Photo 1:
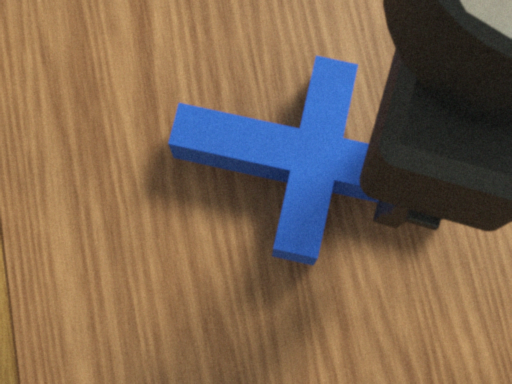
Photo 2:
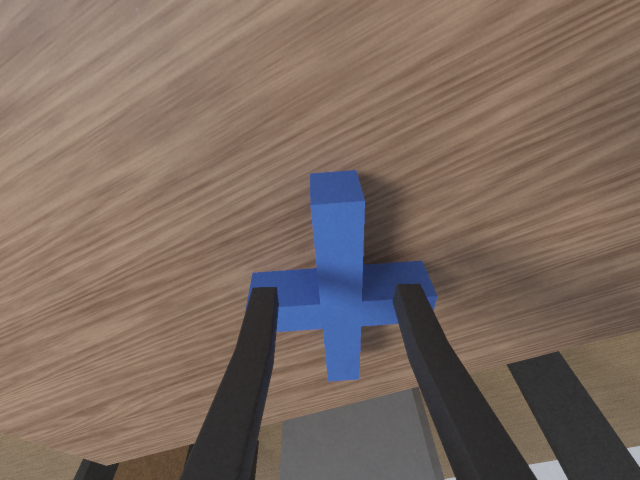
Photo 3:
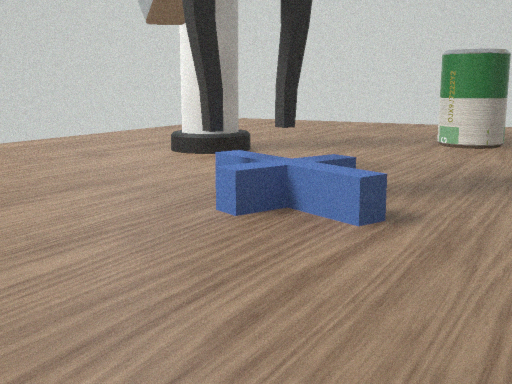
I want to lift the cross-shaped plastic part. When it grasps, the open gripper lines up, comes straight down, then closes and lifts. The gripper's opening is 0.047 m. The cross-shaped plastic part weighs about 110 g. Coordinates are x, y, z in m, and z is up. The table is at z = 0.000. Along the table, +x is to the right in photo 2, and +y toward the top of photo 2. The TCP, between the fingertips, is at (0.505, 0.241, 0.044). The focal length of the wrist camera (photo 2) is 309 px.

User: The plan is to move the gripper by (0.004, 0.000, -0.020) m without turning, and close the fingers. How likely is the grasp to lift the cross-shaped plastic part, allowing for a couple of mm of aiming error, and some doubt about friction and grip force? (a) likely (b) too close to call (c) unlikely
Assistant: b

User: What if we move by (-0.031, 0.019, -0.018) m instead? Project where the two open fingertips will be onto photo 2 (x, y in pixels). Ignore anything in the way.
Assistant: (199, 233) and (315, 231)

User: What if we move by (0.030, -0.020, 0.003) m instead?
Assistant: (349, 331) and (455, 328)

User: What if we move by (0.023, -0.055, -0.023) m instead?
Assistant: (329, 328) and (410, 326)
